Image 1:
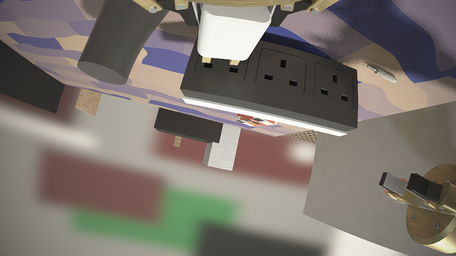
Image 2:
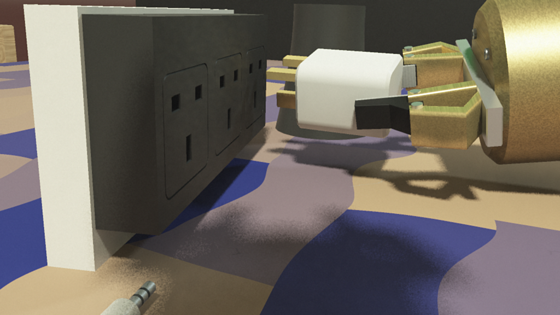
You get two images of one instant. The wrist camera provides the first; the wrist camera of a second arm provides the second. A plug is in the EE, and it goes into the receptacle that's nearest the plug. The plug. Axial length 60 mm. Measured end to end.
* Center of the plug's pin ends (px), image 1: (220, 51)
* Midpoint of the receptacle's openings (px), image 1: (223, 58)
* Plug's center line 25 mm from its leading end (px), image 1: (226, 34)
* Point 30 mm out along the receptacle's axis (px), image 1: (222, 37)
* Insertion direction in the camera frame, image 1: [0.00, 0.16, 0.99]
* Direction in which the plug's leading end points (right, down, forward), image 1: [-0.20, 0.13, 0.97]
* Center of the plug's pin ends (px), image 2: (277, 84)
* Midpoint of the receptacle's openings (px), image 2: (255, 85)
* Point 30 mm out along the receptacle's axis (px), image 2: (313, 88)
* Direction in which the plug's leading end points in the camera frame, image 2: [-0.93, -0.14, 0.34]
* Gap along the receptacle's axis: 11 mm
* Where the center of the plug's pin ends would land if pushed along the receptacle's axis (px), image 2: (256, 83)
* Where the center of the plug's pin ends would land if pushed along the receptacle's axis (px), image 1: (220, 58)
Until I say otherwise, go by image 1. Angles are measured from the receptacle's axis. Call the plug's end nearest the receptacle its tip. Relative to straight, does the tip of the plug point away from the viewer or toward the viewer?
away
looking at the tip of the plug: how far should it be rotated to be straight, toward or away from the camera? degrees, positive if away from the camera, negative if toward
-2.6°
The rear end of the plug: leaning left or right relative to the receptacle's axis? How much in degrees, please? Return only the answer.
Right, 11.7°
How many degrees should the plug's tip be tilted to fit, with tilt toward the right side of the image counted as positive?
11.7°
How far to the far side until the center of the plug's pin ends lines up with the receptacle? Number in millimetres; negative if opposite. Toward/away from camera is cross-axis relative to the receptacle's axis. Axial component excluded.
0
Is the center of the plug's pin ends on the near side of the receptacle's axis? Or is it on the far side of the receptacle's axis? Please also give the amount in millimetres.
0 mm
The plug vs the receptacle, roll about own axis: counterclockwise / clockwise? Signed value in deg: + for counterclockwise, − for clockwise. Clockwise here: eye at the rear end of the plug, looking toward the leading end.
11.9
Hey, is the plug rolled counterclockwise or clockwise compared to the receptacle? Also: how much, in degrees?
Counterclockwise, 11.9°
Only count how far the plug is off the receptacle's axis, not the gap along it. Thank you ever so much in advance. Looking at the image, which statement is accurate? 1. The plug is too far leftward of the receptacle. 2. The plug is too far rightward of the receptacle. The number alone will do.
1
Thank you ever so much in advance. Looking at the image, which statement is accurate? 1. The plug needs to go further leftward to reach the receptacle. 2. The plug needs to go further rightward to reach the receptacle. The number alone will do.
2
